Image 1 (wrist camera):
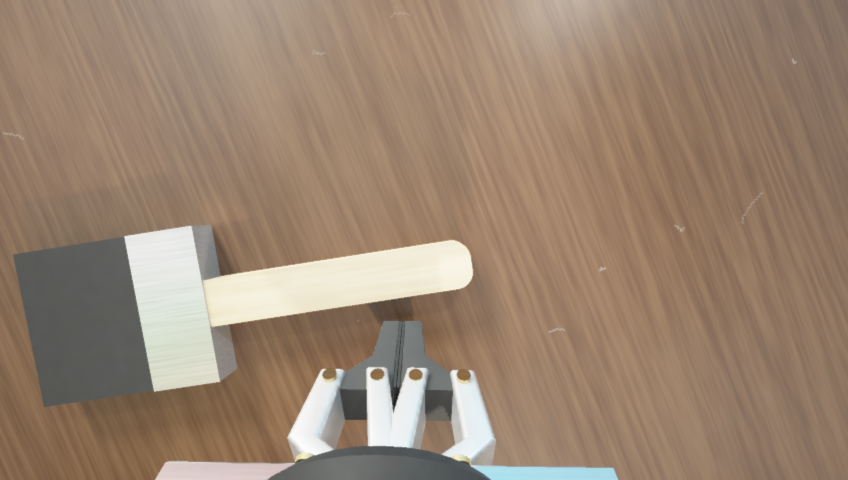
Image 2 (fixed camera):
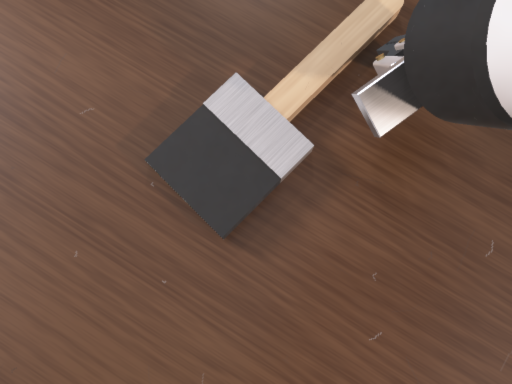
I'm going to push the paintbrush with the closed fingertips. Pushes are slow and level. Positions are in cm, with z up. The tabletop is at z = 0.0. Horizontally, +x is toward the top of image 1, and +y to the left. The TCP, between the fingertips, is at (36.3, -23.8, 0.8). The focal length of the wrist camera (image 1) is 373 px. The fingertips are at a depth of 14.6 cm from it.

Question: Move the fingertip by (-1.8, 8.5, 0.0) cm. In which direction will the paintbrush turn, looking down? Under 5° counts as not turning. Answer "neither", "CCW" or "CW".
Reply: CW

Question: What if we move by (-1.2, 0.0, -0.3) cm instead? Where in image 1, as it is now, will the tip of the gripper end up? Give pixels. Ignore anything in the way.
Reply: (403, 362)

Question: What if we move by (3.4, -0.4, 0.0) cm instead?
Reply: (411, 248)

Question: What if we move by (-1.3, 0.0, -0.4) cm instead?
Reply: (403, 365)
